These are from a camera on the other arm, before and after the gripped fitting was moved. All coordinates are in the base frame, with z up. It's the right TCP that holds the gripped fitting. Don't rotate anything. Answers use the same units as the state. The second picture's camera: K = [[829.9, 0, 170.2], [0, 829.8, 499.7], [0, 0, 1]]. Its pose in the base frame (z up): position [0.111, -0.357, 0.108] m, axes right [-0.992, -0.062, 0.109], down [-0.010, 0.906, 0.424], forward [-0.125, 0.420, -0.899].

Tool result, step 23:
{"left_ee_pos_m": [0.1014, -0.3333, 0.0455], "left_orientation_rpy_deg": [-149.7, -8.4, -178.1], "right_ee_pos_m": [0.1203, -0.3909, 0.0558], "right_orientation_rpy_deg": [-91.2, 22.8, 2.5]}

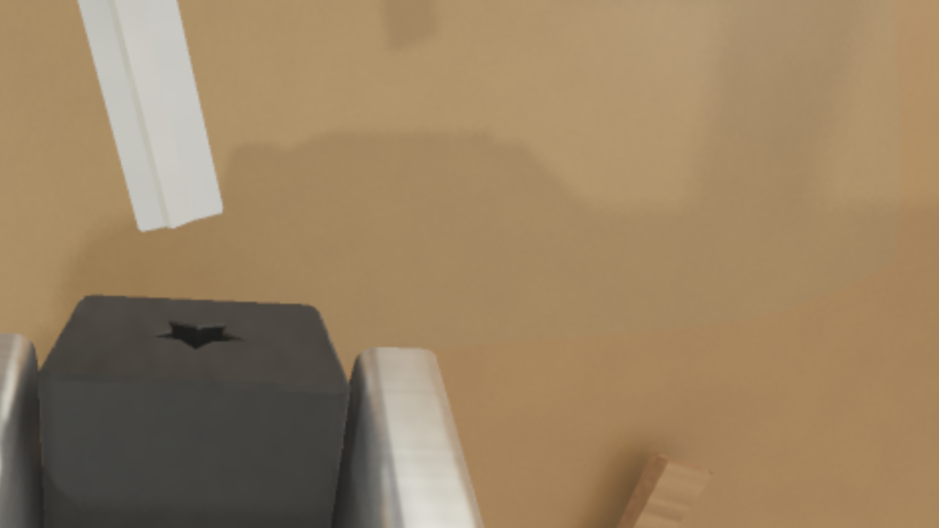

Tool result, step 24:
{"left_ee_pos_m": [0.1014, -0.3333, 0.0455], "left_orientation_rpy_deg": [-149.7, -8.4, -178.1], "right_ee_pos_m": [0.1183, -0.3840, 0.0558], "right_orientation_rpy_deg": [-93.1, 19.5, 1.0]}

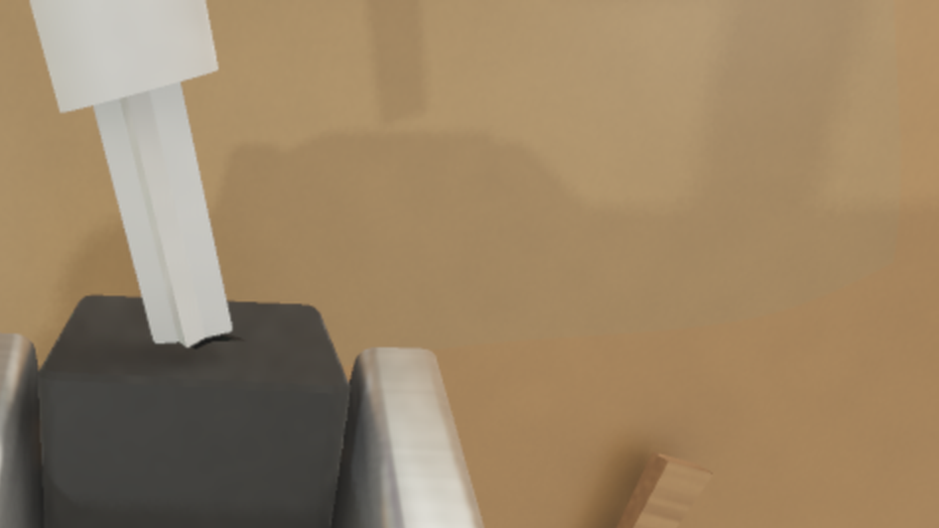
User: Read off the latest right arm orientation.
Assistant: [-93.1, 19.5, 1.0]
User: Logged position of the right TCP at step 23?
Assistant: [0.1203, -0.3909, 0.0558]
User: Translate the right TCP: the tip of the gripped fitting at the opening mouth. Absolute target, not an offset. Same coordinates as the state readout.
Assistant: [0.1173, -0.3825, 0.0496]
